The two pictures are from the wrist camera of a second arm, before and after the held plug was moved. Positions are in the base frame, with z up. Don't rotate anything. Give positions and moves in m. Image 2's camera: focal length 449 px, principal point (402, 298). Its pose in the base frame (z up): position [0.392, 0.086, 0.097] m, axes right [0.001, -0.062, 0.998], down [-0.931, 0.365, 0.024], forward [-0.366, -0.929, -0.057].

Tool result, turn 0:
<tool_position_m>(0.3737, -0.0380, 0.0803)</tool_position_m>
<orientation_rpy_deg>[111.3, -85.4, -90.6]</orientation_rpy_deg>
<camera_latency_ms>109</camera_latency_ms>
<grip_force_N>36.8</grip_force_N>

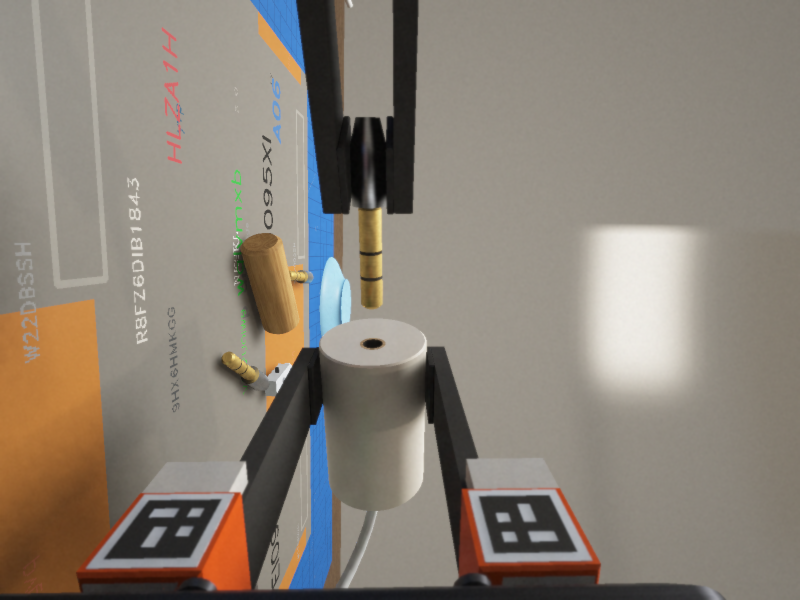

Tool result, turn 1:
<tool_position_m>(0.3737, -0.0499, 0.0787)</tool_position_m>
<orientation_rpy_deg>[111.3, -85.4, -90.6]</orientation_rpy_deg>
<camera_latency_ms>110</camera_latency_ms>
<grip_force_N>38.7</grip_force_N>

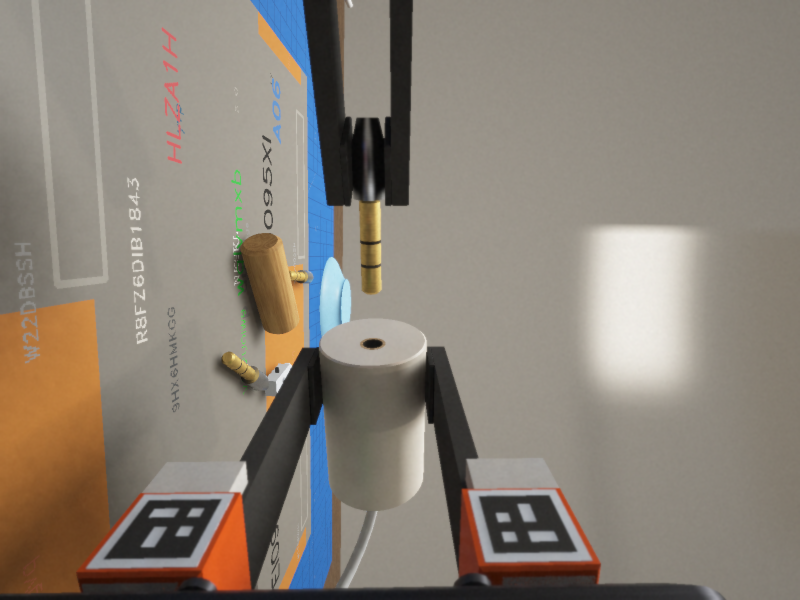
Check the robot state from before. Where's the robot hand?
(0.3737, -0.0499, 0.0787)
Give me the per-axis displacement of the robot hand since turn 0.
(0.0000, -0.0119, -0.0016)
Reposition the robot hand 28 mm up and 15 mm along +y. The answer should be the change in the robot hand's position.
(0.0000, 0.0150, 0.0280)
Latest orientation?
[111.3, -85.4, -90.6]
